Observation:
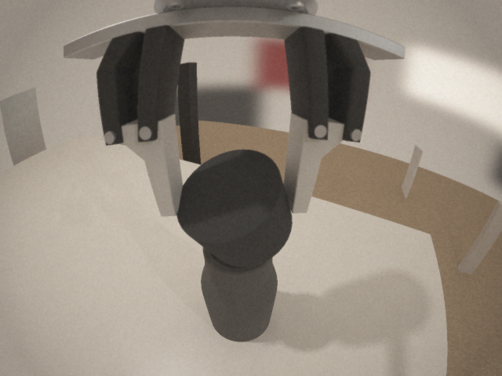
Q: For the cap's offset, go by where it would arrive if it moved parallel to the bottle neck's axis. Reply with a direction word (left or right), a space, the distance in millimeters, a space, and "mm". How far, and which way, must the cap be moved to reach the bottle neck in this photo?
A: left 5 mm

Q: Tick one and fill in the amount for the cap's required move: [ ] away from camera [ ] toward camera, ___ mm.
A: Away from camera, 4 mm

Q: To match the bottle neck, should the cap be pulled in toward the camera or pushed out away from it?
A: Pushed out

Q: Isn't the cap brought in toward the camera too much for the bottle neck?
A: Yes

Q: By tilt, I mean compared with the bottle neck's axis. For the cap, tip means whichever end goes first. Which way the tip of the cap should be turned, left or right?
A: It should be turned to the left.

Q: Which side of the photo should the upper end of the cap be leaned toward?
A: The right.

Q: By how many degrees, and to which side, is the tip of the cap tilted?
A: 19° to the right

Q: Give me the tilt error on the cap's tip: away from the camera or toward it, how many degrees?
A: Away from the camera, 22°
